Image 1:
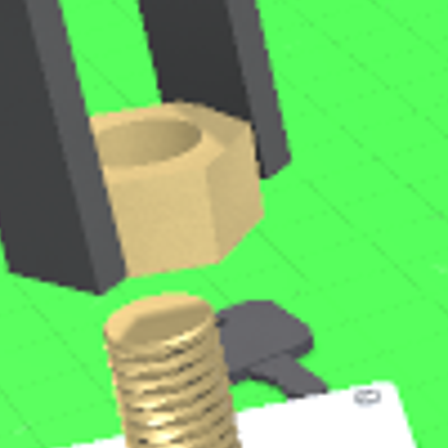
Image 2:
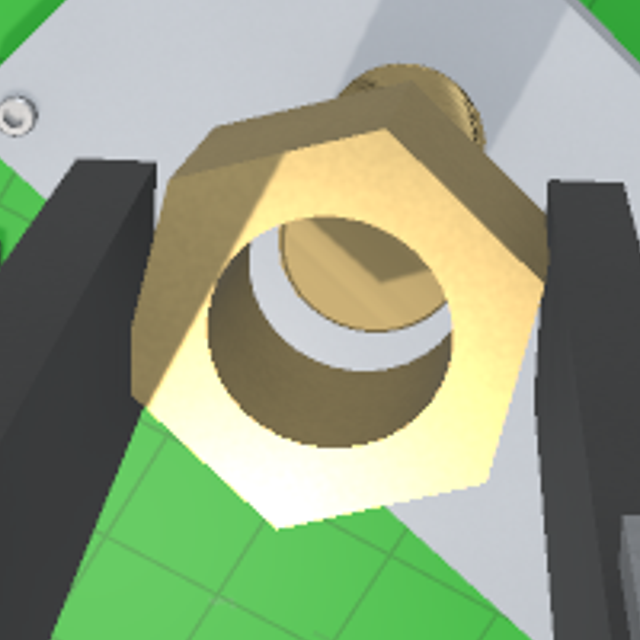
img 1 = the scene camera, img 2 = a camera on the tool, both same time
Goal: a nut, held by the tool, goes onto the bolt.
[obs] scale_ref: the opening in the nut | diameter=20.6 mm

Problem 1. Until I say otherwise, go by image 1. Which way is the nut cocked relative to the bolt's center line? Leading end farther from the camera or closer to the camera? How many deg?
2 degrees closer
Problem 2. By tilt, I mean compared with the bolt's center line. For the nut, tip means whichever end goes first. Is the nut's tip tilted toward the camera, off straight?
Yes.
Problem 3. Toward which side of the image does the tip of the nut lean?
Left
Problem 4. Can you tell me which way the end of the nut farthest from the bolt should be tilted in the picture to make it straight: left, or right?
Left
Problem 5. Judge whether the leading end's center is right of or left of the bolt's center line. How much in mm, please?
2.4 mm right
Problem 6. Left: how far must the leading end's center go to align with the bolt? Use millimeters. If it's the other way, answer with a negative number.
2.4
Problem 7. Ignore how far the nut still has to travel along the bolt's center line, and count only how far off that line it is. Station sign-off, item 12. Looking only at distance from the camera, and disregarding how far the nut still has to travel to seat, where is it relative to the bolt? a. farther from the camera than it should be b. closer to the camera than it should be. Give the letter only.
b
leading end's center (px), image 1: (155, 236)
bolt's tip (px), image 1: (157, 318)
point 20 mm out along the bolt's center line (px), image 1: (135, 213)
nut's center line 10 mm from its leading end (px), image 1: (146, 181)
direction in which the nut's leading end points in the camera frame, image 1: [0.12, 0.91, 0.40]
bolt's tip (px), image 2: (374, 245)
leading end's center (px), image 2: (360, 266)
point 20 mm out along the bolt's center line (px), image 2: (354, 318)
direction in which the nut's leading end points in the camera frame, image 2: [0.01, -0.23, 0.97]
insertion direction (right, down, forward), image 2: [-0.05, -0.23, 0.97]
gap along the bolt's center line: 16.4 mm
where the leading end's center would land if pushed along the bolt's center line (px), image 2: (376, 211)
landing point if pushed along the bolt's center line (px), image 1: (173, 322)
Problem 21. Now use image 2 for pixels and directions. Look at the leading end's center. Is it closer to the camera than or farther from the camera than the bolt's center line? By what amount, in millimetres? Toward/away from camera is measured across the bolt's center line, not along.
3.6 mm closer
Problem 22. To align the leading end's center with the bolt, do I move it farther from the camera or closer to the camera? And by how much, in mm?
3.6 mm farther
